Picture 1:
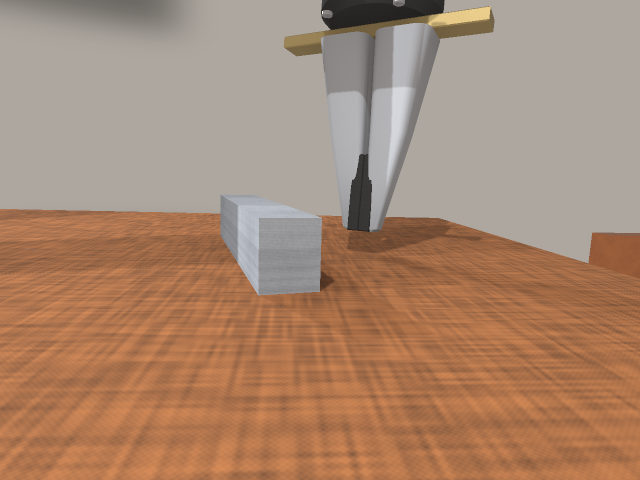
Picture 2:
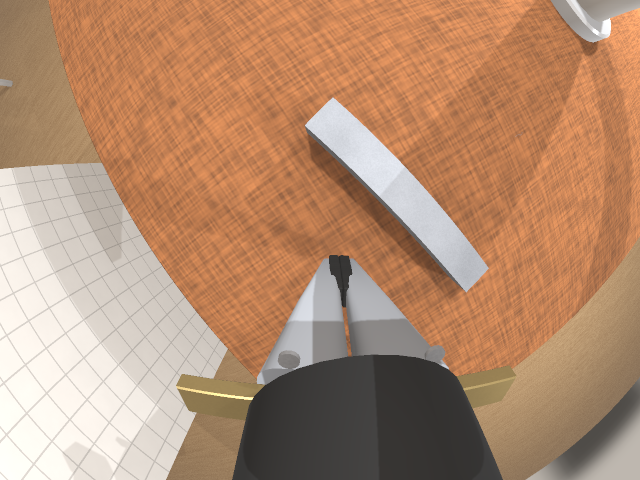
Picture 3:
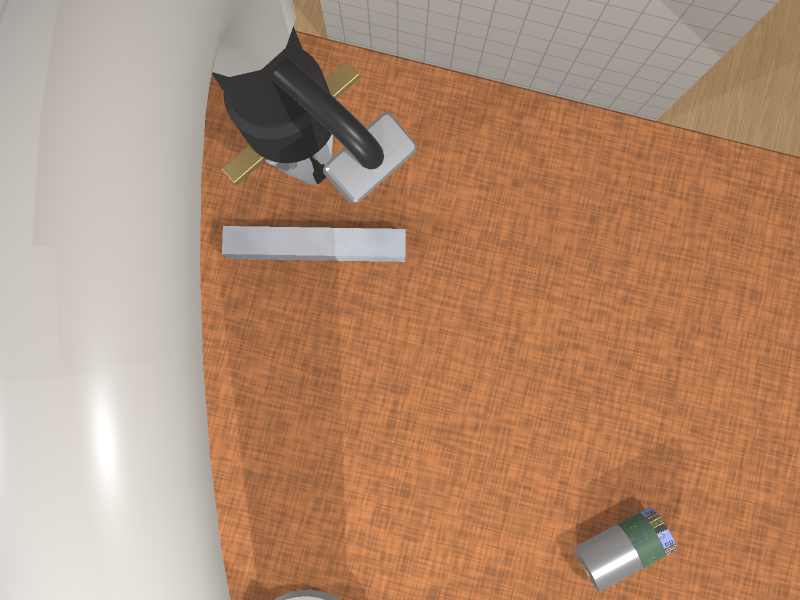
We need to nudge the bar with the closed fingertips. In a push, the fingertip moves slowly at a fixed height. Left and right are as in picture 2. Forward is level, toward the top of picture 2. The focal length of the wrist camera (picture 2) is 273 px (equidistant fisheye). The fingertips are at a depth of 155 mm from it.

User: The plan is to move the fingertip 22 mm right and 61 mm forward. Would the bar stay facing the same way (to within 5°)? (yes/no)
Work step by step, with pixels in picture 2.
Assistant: The push goes from [338, 263] to [379, 154].
In picture 2, it goes mostly up.
The center of mass is at [404, 199].
The push's line passes left of the center of mass.
Pushing up, left of the center of mass, turns it clockwise.
Answer: no
